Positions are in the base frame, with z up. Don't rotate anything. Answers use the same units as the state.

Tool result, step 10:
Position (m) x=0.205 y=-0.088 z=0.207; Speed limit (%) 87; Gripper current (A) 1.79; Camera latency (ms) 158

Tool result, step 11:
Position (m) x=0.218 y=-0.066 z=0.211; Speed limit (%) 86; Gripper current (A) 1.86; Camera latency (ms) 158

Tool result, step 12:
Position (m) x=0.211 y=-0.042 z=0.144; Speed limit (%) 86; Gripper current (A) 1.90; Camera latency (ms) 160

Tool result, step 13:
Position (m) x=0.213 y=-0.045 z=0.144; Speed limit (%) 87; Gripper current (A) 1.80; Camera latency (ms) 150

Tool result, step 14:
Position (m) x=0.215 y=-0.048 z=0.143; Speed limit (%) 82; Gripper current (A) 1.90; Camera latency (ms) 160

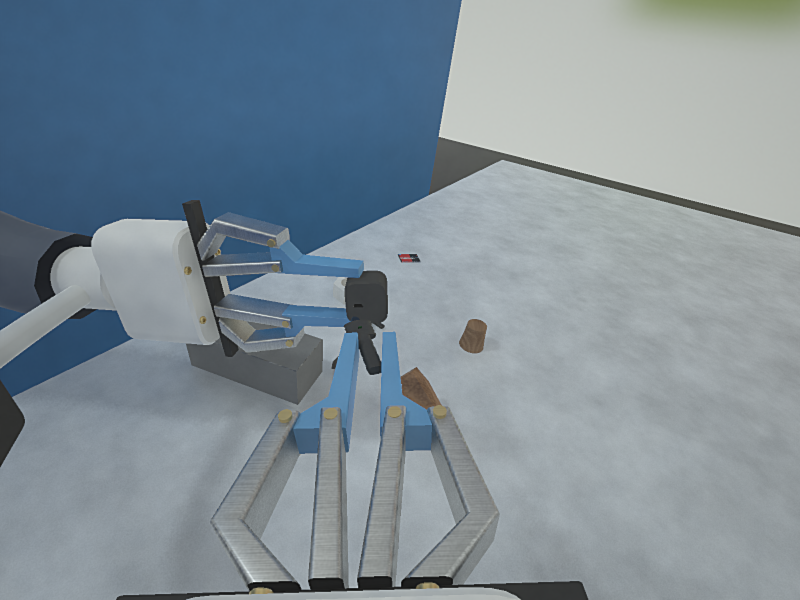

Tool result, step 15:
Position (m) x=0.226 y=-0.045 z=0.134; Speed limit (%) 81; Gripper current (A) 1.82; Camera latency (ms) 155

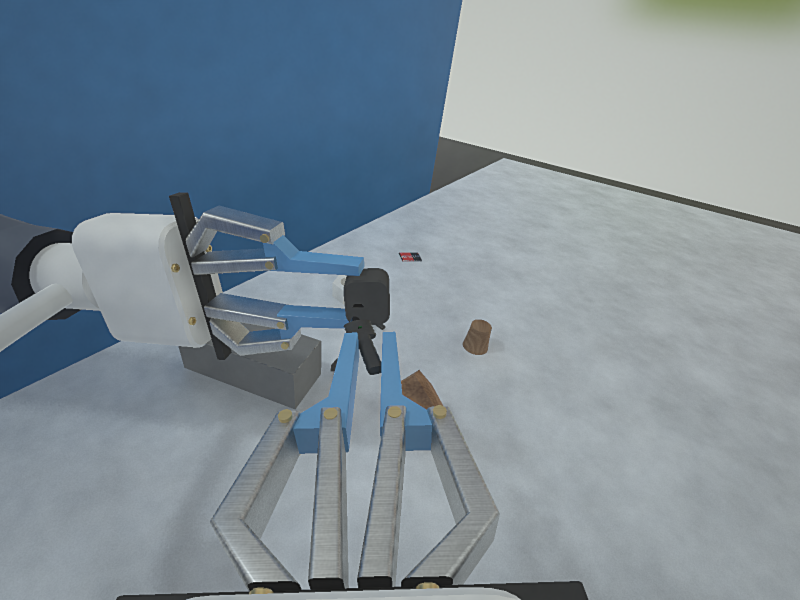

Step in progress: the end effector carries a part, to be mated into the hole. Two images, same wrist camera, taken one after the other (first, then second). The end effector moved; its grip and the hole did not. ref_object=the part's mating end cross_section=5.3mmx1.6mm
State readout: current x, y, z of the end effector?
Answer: x=0.226 y=-0.045 z=0.134

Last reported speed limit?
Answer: 81%
